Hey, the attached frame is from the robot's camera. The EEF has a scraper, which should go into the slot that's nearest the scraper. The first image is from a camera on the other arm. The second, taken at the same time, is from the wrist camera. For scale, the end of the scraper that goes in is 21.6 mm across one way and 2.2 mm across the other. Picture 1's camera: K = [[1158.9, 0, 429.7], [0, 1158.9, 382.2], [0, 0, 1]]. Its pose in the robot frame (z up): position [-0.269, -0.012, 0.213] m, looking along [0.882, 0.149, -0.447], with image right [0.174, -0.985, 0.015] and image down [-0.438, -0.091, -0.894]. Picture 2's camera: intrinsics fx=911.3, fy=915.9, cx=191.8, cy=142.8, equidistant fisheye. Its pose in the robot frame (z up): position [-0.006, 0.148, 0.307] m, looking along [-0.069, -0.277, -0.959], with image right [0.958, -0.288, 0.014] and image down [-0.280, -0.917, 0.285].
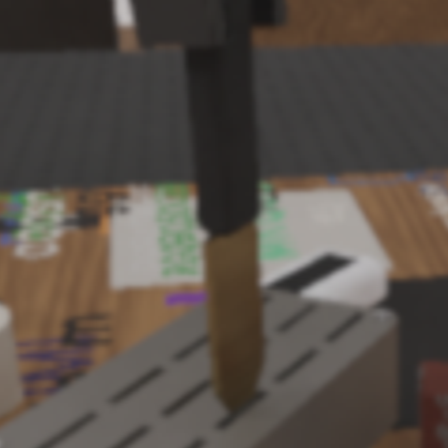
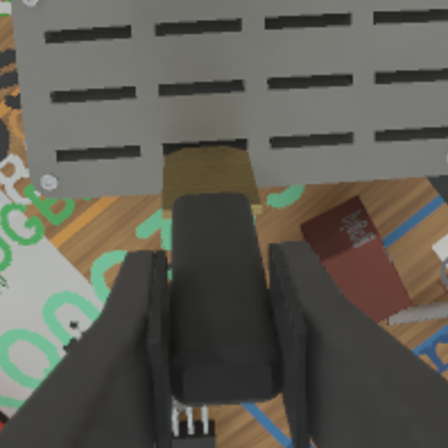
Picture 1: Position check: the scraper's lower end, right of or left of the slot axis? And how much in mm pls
0 mm
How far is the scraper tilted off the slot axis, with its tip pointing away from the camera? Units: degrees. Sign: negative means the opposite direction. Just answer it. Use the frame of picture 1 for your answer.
0
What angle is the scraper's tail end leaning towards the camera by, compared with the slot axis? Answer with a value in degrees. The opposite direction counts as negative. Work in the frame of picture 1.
0
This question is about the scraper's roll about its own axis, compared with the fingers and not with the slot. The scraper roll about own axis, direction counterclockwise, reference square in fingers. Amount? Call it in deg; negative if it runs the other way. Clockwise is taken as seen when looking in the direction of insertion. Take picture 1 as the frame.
0
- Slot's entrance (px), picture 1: (242, 409)
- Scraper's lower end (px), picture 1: (241, 403)
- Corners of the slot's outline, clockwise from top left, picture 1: (211, 427), (259, 389), (270, 392), (223, 430)
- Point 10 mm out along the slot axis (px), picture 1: (239, 374)
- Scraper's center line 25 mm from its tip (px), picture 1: (235, 313)
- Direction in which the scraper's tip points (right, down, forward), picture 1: [-0.02, 0.89, 0.45]
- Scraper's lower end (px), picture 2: (205, 148)
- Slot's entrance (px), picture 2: (205, 147)
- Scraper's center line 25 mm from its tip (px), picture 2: (208, 179)
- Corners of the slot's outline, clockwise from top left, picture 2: (162, 143), (247, 138), (248, 150), (163, 155)
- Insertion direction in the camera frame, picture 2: [-0.01, -0.28, 0.96]
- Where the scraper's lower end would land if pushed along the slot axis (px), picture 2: (205, 147)
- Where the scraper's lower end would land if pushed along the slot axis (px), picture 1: (242, 409)
